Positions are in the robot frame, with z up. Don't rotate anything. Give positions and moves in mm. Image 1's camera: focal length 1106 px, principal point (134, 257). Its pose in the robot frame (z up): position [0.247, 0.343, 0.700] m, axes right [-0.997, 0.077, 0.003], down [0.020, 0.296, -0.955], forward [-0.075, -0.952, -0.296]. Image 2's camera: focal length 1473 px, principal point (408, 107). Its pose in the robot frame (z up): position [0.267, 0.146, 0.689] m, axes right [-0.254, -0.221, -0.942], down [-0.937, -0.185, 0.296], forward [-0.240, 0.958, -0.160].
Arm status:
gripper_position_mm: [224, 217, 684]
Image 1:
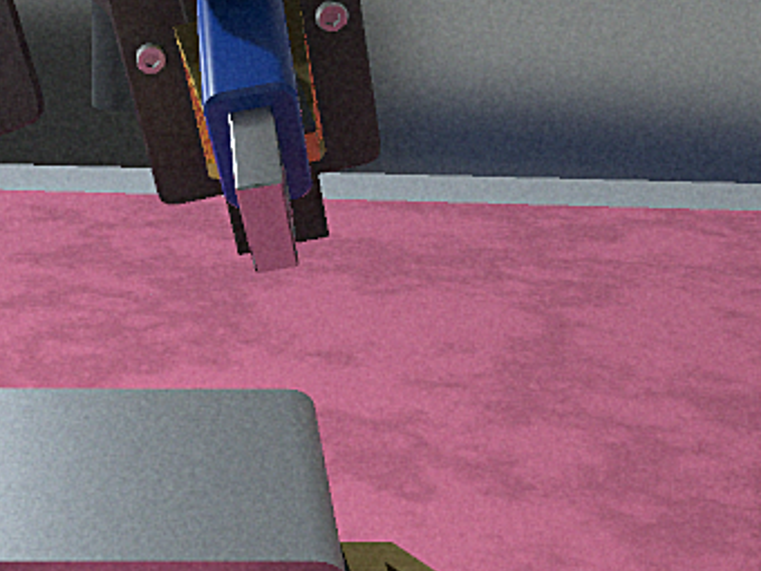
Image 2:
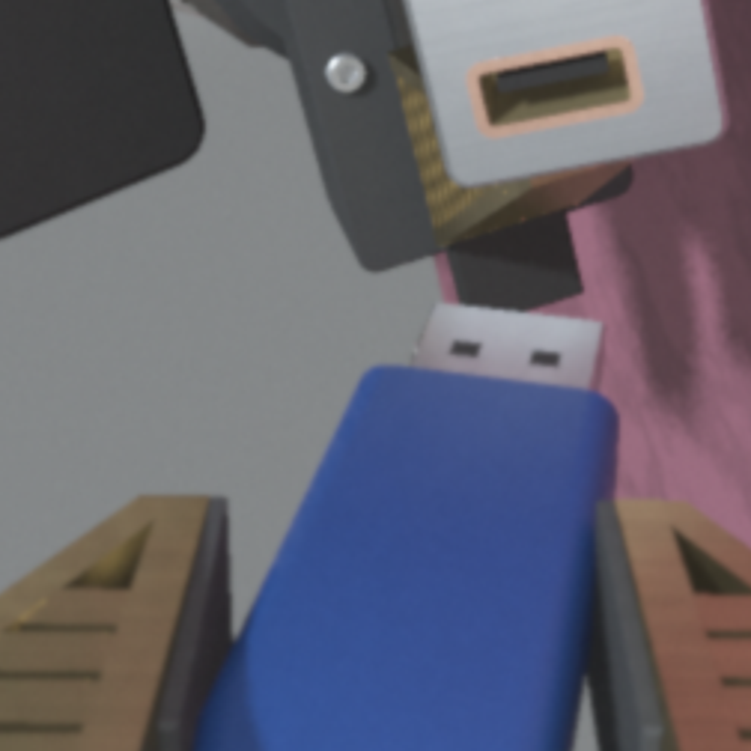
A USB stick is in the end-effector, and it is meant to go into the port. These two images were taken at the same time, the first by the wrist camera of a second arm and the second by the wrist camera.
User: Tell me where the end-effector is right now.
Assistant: [224, 217, 684]
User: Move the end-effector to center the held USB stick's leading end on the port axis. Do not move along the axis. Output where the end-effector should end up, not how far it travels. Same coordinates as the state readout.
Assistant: [232, 215, 680]
